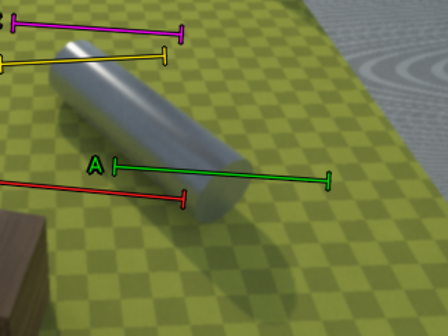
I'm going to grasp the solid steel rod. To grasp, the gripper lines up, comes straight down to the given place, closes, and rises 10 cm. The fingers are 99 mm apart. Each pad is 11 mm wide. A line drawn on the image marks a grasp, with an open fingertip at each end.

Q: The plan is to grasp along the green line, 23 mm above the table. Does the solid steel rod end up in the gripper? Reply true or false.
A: false
